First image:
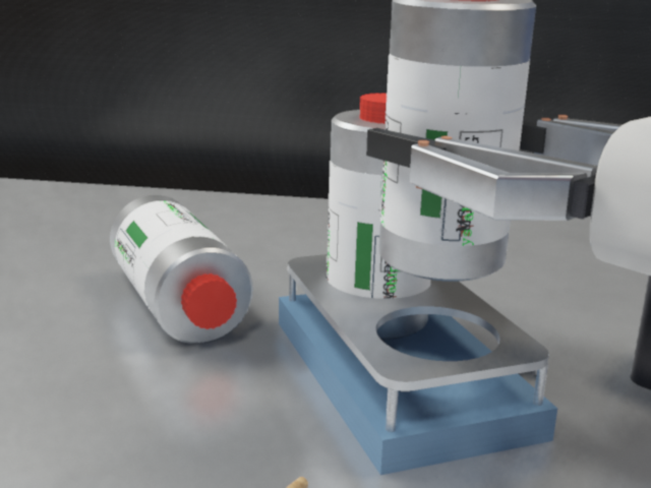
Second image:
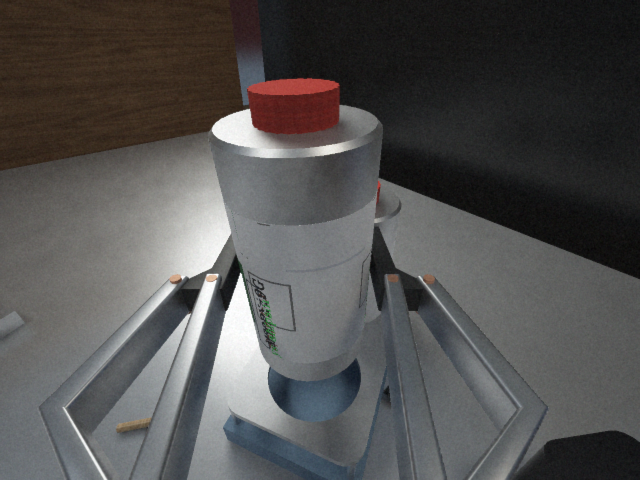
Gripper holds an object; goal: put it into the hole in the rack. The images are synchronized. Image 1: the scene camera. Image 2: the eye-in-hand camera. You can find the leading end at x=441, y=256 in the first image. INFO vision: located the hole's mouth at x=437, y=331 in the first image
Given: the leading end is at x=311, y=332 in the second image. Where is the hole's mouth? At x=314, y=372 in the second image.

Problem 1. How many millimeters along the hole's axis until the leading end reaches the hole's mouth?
44 mm
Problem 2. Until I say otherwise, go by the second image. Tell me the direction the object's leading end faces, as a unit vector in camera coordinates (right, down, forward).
[0.03, 0.81, 0.59]
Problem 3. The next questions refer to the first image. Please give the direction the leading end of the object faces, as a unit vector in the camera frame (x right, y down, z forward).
[-0.03, 0.93, 0.37]
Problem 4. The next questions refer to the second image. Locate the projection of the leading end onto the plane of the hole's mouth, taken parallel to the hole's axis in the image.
x=312, y=372
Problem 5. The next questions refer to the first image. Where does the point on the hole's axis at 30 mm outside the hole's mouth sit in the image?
x=441, y=280
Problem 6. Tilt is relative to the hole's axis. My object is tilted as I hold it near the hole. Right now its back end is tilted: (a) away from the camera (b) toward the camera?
b
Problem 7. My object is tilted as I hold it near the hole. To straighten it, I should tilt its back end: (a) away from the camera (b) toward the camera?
a
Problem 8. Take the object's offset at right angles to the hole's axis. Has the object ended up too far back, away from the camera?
No
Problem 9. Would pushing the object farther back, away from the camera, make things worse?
No
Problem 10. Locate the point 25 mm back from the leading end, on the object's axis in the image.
x=445, y=211
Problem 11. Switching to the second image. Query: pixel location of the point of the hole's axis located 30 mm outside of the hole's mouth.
x=314, y=346
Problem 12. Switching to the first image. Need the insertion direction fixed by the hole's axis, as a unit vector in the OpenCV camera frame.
[-0.03, 0.94, 0.34]
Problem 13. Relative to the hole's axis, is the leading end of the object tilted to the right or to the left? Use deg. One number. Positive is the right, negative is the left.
-0.1
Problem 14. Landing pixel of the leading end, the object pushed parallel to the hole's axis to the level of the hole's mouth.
x=434, y=332
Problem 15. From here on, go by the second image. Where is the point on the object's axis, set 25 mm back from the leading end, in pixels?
x=309, y=306
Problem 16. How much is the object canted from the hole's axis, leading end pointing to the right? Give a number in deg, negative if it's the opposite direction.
+1.6
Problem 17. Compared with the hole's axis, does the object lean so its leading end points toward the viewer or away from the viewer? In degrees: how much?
Away, 1.3 degrees
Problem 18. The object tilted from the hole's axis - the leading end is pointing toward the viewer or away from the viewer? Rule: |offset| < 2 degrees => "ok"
ok
